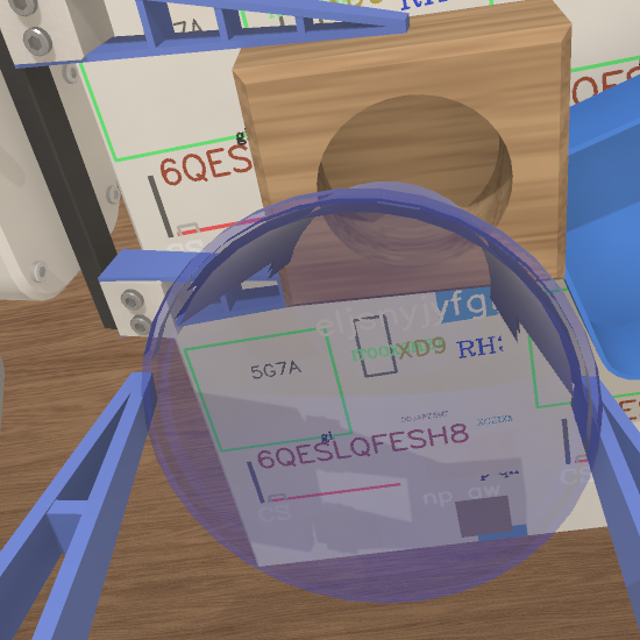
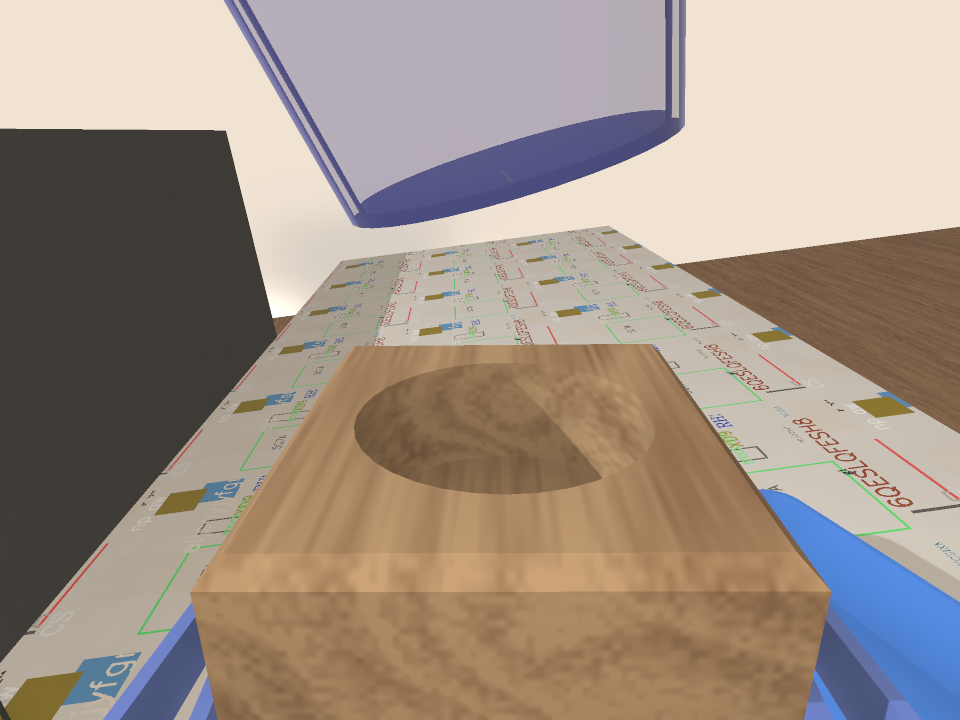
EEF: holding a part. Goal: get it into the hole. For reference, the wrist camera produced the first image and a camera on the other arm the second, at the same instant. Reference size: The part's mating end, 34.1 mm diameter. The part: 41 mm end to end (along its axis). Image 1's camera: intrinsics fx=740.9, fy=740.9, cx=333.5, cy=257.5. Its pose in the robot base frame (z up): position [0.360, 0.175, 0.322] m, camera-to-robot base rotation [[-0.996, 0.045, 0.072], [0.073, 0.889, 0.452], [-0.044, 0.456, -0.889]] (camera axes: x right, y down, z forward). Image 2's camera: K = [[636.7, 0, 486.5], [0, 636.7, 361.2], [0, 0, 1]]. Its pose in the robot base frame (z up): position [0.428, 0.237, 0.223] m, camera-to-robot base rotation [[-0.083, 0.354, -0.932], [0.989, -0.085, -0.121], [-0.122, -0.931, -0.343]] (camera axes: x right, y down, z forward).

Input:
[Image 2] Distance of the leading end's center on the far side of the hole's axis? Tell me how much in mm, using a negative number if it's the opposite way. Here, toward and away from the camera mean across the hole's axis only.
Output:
-6
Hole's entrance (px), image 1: (414, 187)
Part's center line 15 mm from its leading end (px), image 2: (468, 6)
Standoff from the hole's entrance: 30 mm
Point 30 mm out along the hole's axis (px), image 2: (502, 167)
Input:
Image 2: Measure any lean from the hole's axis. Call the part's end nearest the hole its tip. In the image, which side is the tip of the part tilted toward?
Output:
Right
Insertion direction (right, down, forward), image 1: [0.03, -0.55, 0.84]
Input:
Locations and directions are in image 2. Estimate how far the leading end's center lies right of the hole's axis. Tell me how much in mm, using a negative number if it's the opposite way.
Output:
1
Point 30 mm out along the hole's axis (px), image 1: (425, 276)
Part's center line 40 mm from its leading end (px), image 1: (362, 414)
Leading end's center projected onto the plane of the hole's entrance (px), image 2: (511, 436)
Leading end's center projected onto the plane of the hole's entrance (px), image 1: (382, 195)
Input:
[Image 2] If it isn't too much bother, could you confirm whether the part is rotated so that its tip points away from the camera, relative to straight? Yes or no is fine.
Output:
Yes
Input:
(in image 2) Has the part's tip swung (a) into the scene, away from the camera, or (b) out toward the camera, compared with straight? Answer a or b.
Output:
a
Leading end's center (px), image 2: (511, 168)
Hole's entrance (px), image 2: (503, 414)
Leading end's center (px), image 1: (387, 286)
